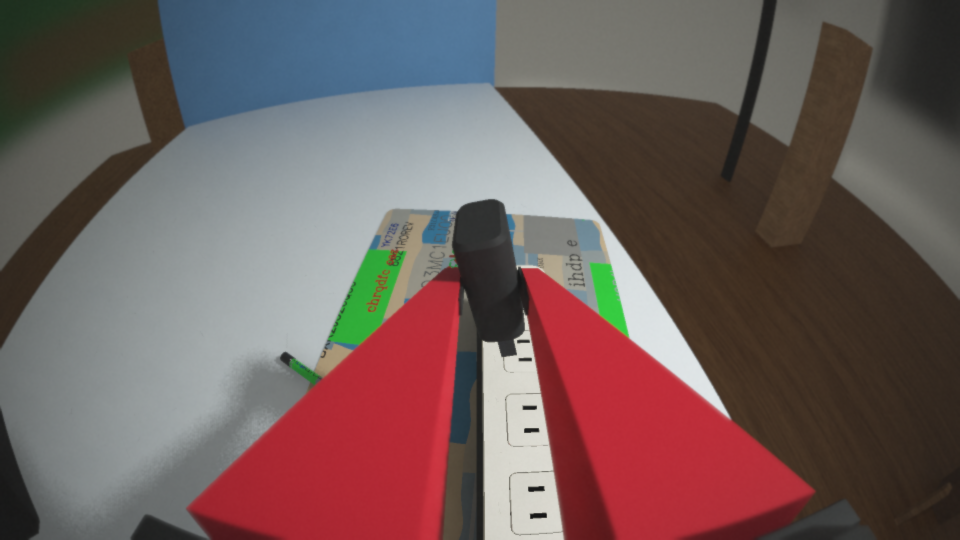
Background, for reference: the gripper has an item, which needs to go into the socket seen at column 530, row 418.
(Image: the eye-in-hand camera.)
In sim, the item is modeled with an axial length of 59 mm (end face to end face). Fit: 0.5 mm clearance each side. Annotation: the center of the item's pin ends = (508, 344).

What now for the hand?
Tilt the item's back end 13° to the right and 2° nearer to the camera, pivoting on its bottom. Move the item 15.7 mm to the right and 9.5 mm nearer to the camera. Then guide it straight in.
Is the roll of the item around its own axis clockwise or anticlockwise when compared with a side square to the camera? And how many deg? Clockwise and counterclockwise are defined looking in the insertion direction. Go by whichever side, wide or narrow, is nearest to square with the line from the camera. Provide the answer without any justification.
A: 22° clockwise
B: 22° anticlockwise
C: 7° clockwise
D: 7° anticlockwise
C
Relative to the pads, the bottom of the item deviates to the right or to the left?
Right
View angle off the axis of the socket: 28°
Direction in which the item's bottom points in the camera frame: [0.21, 0.79, 0.57]
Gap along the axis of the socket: 43.7 mm
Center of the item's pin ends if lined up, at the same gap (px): (543, 368)
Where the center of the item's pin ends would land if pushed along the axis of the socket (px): (502, 397)
